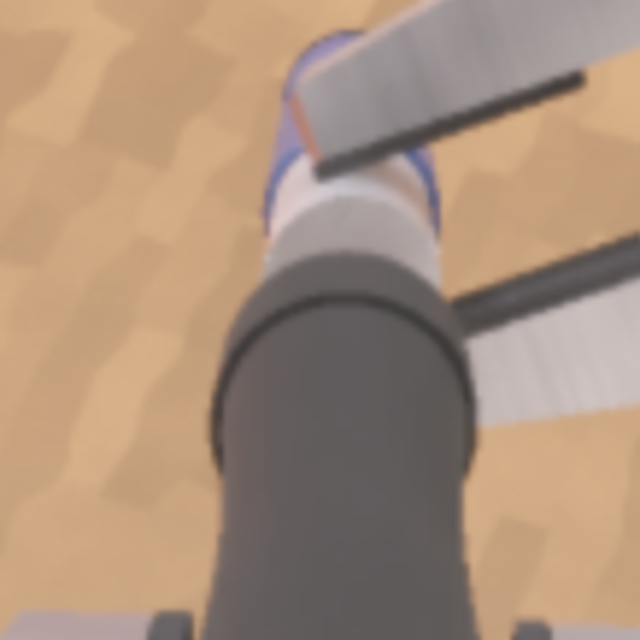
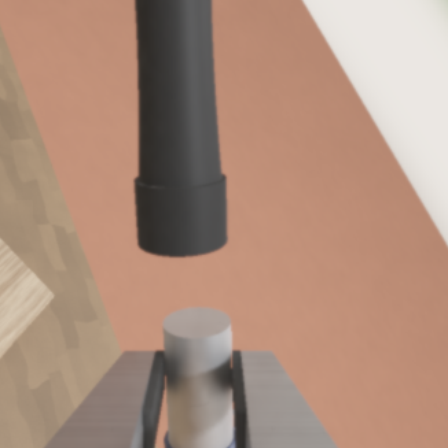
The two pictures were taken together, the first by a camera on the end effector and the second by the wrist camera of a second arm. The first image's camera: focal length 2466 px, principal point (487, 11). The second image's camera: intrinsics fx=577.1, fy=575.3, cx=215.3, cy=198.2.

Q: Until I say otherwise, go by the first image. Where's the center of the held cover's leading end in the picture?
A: (345, 373)
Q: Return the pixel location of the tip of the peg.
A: (351, 284)
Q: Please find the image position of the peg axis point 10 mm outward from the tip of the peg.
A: (350, 312)
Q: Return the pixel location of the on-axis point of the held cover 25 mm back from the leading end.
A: (343, 472)
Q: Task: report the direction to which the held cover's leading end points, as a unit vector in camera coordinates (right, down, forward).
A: [-0.05, -0.12, 0.99]
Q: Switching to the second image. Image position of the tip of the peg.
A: (196, 321)
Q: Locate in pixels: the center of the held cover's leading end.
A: (182, 242)
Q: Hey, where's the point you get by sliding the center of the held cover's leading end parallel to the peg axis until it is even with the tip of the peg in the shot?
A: (185, 319)
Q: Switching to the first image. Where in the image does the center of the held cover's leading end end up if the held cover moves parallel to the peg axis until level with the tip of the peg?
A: (346, 317)
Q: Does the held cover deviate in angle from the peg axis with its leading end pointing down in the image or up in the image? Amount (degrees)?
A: 0°
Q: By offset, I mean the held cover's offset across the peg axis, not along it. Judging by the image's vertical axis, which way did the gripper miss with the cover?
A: Down
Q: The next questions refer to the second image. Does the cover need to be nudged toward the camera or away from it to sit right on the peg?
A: Toward it
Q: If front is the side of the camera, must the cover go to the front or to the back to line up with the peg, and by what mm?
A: To the front, 1.5 mm.
